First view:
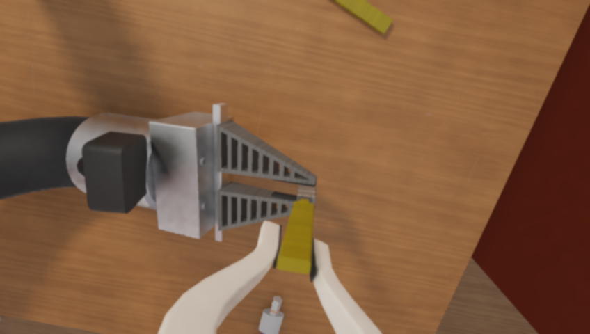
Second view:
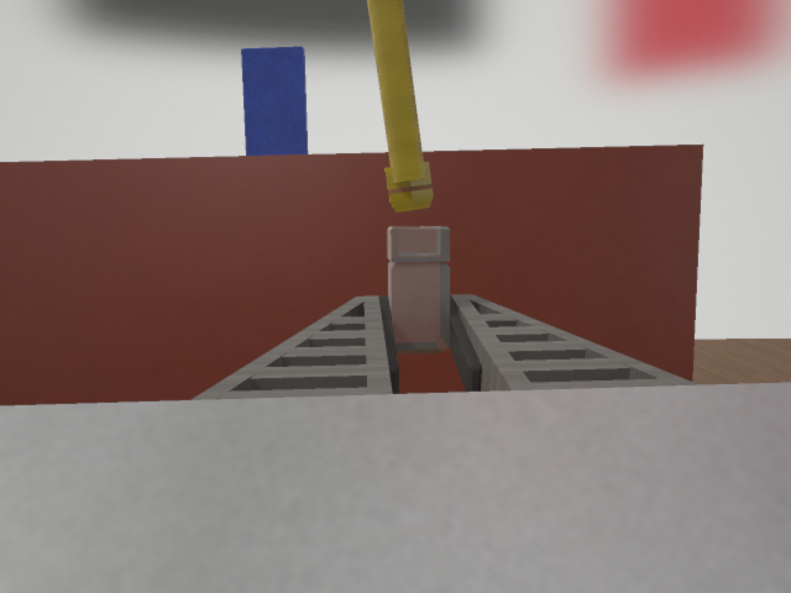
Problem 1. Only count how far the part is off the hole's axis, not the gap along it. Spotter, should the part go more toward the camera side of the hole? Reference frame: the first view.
No
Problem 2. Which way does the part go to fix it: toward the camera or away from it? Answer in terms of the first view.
Away from the camera, 1.0 mm.
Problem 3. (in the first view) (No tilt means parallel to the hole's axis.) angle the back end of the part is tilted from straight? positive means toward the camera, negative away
+8°
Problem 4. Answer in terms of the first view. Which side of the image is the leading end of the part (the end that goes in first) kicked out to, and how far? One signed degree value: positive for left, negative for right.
-2°
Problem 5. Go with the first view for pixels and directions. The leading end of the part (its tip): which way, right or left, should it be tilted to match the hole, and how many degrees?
Left, 2°
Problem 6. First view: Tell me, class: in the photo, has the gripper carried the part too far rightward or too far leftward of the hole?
It has carried it too far leftward.
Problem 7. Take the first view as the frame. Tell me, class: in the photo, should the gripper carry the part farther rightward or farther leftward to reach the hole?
It should carry it farther rightward.
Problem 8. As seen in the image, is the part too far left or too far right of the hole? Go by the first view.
Too far left
